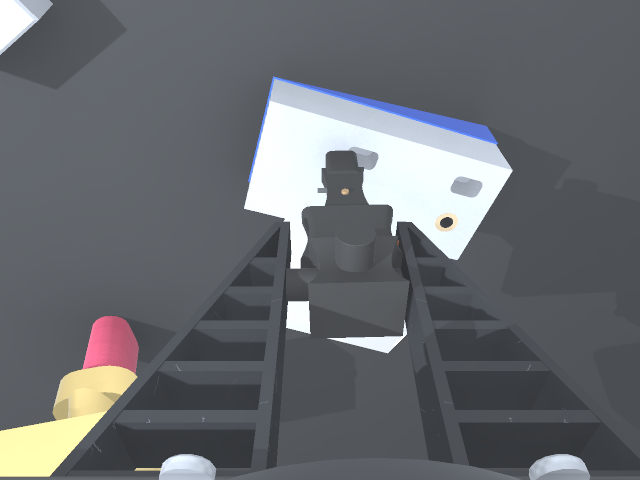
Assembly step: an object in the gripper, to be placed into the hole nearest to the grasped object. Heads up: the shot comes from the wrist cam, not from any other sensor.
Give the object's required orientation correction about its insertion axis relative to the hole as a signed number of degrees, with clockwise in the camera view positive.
18°
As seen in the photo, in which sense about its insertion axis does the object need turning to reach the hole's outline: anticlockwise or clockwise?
clockwise
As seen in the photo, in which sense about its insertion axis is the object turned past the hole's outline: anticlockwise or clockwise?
anticlockwise
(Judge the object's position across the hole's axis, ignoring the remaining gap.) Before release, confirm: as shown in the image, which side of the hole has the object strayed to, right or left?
Left
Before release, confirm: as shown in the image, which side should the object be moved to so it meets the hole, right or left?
Right
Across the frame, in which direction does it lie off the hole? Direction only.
left
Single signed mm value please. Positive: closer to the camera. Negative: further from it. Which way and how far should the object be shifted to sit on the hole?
-1.1
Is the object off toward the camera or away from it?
toward
